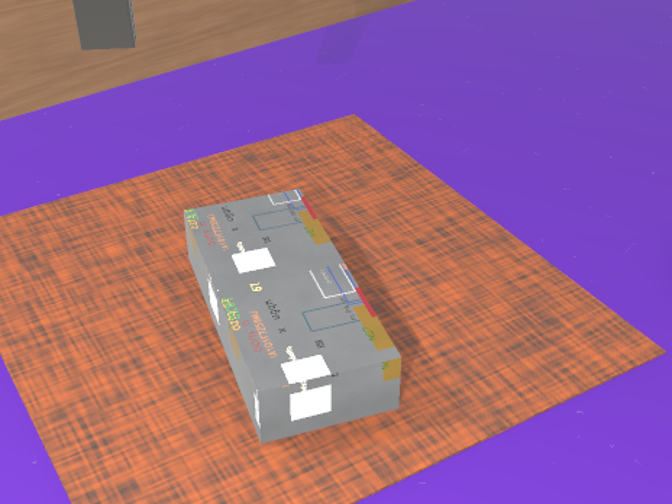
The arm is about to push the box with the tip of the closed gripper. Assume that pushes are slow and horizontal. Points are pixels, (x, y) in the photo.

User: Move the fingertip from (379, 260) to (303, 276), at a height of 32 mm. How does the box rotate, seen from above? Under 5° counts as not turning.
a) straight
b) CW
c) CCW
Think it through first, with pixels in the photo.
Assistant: In the photo, it goes mostly left.
The center of mass is at (282, 301). Projected to the push's height, it's at (281, 283).
The push's line passes through the center of mass.
Pushing left, through the center of mass, slides it with almost no turn.
Answer: a
